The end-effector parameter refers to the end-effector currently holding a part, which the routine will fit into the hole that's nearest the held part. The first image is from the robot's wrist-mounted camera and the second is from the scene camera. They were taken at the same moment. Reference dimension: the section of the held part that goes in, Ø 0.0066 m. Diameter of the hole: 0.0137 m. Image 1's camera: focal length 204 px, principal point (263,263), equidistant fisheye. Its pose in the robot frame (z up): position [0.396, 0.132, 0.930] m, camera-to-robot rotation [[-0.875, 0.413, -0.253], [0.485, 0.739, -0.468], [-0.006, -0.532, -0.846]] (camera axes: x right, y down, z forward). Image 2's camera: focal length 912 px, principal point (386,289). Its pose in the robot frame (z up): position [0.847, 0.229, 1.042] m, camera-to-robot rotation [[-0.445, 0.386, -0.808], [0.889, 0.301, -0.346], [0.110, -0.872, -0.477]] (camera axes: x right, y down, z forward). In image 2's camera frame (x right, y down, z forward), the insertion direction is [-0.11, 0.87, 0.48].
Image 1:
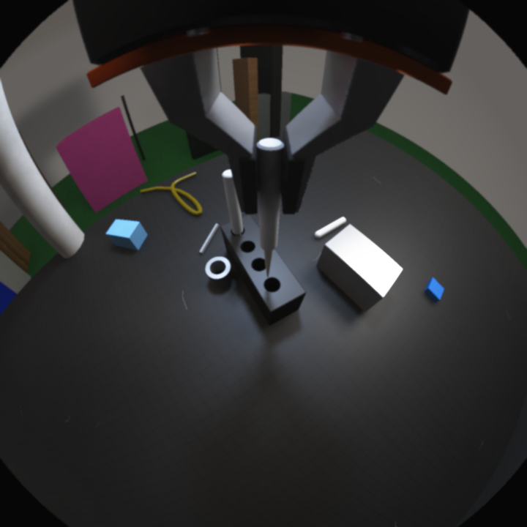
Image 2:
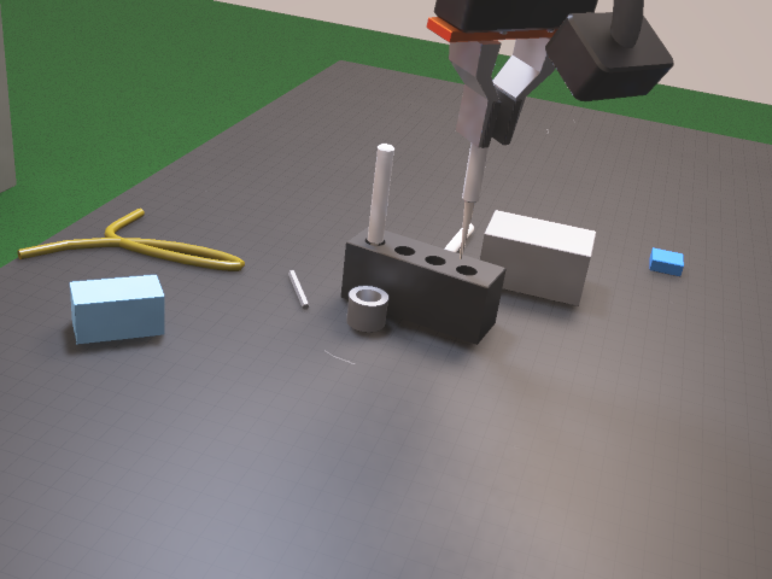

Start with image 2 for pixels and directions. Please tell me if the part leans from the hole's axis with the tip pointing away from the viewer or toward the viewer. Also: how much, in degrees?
0°
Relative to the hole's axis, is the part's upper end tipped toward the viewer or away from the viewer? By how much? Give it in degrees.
0°
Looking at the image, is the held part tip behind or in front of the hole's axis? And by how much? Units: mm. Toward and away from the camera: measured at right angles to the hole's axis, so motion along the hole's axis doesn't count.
0 mm
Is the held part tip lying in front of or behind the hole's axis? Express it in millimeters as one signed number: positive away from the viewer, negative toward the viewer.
0
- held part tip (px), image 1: (267,276)
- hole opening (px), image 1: (272,284)
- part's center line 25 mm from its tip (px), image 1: (268,258)
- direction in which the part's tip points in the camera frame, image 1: [0.01, 0.53, 0.85]
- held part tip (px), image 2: (460,258)
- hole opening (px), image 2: (466,270)
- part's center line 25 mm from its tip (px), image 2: (466,222)
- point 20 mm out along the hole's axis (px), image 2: (471,242)
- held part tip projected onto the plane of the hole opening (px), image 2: (458,269)
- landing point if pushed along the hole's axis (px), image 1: (267,280)
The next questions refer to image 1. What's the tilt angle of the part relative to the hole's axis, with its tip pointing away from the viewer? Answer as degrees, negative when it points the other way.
0
